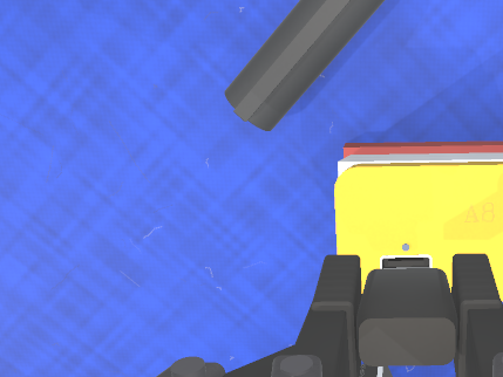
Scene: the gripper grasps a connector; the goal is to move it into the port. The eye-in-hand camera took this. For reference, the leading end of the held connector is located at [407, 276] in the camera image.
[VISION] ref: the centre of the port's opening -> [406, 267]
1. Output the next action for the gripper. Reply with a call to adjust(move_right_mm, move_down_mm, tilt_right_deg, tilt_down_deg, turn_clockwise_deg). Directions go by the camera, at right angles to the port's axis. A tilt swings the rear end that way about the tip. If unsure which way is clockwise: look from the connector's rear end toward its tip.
adjust(-0.2, 0.2, 0, 0, -1)
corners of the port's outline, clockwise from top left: [382, 258], [429, 257], [429, 275], [382, 276]
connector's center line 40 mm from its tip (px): [407, 325]
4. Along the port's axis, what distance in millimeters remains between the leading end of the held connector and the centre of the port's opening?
Hard to tell from nearly end-on: about 5 to 23 mm. A look from the side would help.
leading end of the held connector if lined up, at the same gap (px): [406, 277]
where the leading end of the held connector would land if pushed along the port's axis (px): [406, 266]
